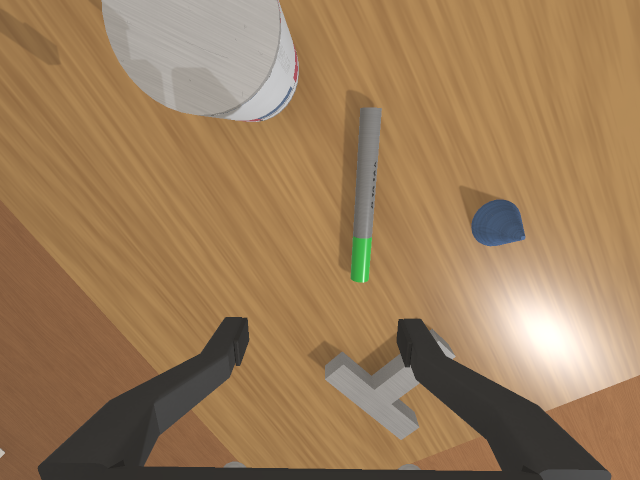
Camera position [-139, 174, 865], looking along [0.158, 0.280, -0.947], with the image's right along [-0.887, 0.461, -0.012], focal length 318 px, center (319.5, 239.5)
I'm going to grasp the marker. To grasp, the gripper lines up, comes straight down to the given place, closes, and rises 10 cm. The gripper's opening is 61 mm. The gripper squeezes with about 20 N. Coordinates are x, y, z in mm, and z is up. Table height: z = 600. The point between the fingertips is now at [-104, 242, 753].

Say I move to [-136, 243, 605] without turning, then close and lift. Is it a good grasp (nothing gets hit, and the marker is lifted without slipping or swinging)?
Yes

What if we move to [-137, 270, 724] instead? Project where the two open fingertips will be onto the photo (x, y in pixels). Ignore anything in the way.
[346, 313] and [467, 314]

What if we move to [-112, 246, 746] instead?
[273, 318] and [415, 320]
